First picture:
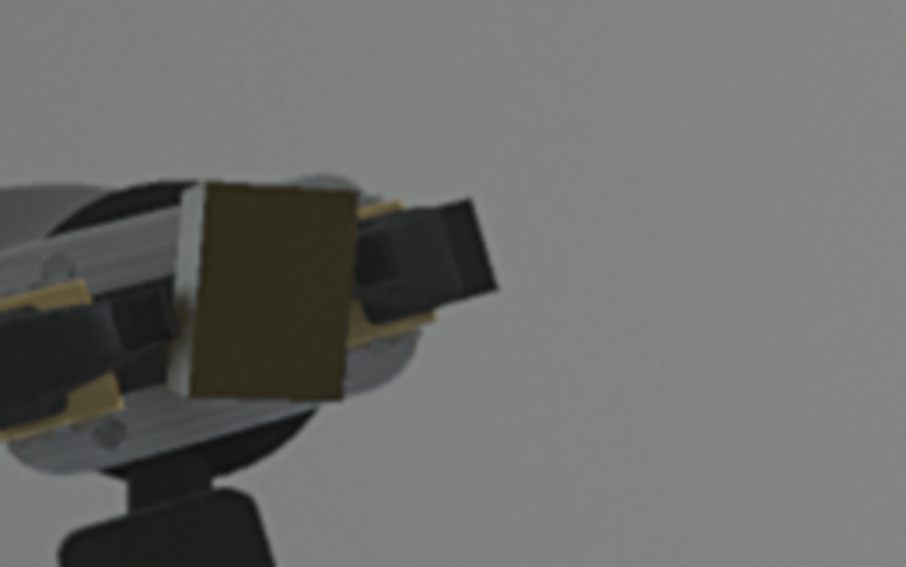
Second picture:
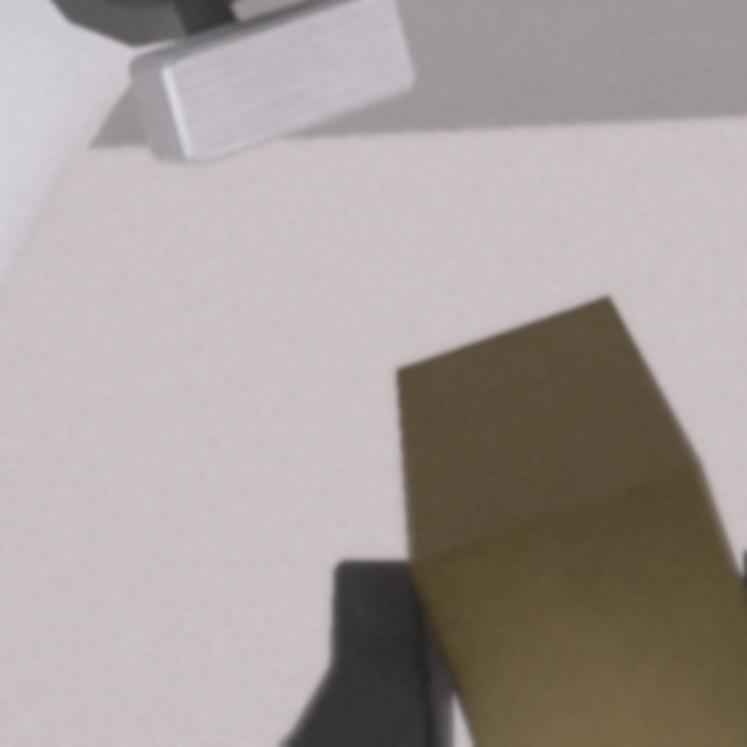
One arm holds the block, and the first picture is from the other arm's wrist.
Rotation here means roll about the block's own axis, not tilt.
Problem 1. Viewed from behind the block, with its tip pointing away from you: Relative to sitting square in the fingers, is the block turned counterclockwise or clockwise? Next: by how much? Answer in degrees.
counterclockwise, 19.4 degrees

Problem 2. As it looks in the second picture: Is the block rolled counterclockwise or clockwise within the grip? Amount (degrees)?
counterclockwise, 19.4 degrees

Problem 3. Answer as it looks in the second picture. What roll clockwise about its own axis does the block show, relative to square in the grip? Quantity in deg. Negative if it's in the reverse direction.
-19.4

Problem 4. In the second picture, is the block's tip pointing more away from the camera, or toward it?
away
